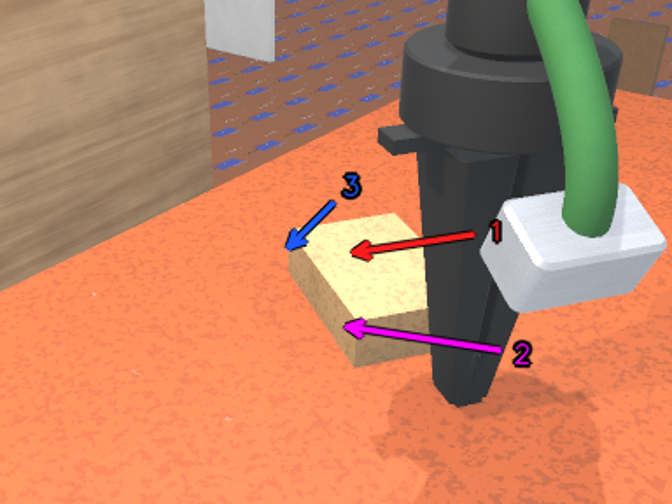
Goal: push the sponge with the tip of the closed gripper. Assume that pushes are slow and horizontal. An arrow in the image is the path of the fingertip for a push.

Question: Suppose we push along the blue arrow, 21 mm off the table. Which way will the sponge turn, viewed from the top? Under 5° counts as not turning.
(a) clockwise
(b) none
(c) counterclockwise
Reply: c
